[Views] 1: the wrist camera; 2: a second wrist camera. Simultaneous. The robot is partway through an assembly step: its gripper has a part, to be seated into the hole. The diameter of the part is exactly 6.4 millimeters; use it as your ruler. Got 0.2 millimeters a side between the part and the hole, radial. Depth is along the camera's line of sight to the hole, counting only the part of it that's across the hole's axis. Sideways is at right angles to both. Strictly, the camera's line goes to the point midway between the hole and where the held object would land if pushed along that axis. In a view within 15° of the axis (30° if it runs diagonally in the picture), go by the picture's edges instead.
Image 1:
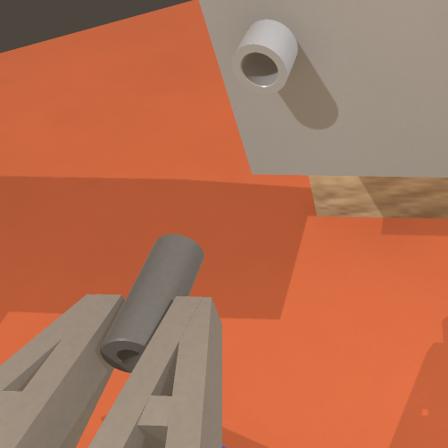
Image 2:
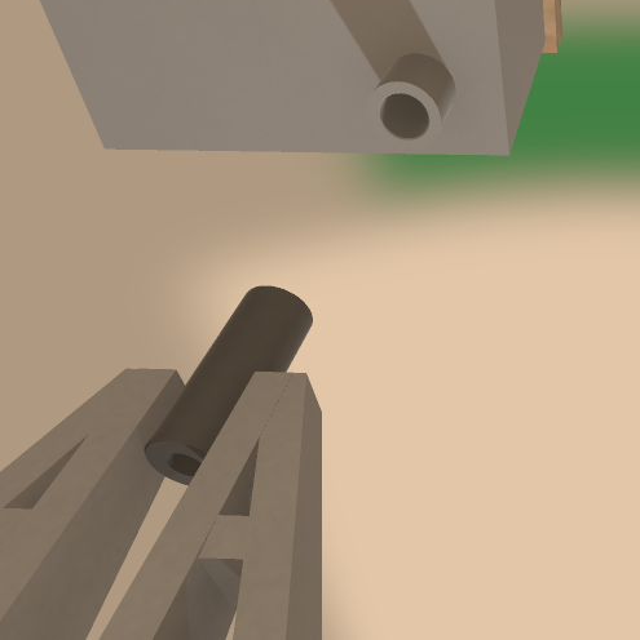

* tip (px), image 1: [179, 252]
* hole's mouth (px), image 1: [259, 70]
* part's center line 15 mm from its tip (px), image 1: [138, 341]
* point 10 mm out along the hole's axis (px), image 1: [245, 99]
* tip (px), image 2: [278, 311]
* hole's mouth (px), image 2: [403, 116]
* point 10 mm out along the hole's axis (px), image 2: [384, 150]
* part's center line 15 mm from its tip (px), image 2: [200, 440]
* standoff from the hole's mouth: 45.3 mm
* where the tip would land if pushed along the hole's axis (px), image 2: [402, 106]
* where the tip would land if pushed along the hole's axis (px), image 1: [261, 77]
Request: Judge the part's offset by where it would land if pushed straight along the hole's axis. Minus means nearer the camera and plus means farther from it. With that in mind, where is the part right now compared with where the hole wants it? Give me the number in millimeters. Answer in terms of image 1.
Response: +1.3 mm
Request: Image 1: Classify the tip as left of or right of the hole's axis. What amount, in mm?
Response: right, 0.8 mm
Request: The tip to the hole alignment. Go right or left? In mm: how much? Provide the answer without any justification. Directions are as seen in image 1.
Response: left, 0.8 mm
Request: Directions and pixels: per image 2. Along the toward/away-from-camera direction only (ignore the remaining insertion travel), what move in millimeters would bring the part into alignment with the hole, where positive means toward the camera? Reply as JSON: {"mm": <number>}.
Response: {"mm": -1.2}
